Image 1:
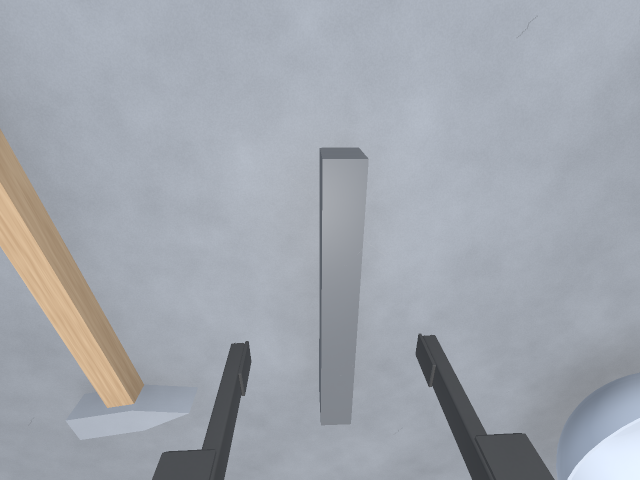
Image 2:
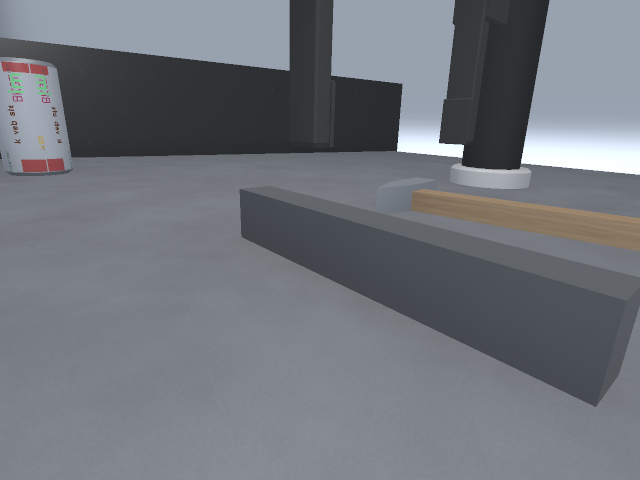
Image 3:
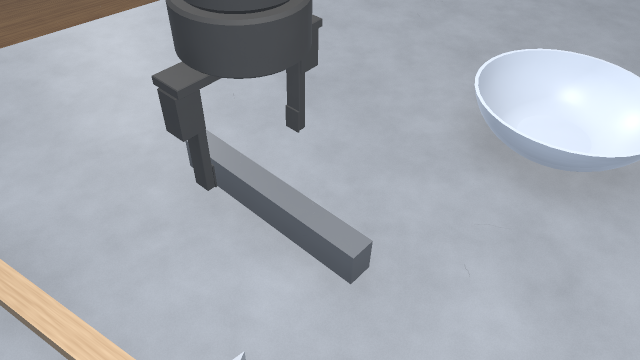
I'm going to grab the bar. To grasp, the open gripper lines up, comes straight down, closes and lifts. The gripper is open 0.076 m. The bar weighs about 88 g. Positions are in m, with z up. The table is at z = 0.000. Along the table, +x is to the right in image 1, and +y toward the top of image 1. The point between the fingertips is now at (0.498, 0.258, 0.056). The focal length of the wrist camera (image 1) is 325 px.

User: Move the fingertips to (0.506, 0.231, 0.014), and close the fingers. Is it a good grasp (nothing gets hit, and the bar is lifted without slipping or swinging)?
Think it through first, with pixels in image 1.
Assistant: Open fingertips: (277, 331) and (401, 326)
Their height above the table: 0.014 m
Way in: clear.
The fingers overlap it by 0.014 m from their tips.
Width at the pads: 0.019 m
Once gripped, the pads press on it head-on.
Weight: about 88 g
Center of mass: (337, 304), 0.018 m horizontally from the middle of where it's gripped
The pads can hold that.
Answer: Yes.

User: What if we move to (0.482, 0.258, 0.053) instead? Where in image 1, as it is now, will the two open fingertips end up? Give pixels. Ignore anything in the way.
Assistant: (214, 346) and (378, 339)

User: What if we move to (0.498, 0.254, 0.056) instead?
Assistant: (250, 356) and (415, 349)

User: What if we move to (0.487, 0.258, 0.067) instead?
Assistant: (218, 370) and (397, 362)

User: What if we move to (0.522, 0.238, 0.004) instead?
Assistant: (303, 310) and (422, 305)
